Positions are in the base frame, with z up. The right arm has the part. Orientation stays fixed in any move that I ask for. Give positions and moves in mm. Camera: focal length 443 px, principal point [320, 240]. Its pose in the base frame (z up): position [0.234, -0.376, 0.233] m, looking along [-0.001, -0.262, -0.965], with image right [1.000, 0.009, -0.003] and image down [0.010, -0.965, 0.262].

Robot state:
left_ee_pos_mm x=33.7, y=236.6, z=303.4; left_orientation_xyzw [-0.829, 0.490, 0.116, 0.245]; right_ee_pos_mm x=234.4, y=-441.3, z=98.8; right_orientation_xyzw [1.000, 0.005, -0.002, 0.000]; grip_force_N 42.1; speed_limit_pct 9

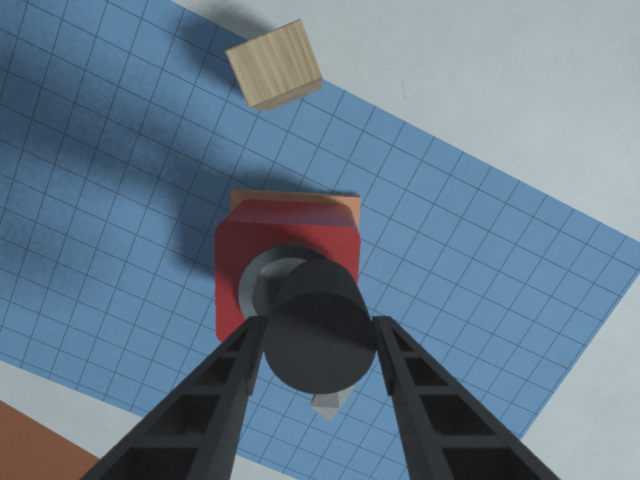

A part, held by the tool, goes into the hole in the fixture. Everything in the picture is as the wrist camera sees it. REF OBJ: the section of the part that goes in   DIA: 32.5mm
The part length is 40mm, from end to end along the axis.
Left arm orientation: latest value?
[-0.829, 0.490, 0.116, 0.245]
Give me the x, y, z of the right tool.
x=234.4, y=-441.3, z=98.8
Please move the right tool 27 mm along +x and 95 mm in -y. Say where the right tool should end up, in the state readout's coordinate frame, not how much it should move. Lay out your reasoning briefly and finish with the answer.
Now at x=234.4, y=-441.3, z=98.8
Move by x=27.0, y=-95.0, z=0.0
x: 234.4 + 27.0 = 261.4
y: -441.3 - 95.0 = -536.3
z: 98.8 + 0.0 = 98.8
So: x=261.4, y=-536.3, z=98.8
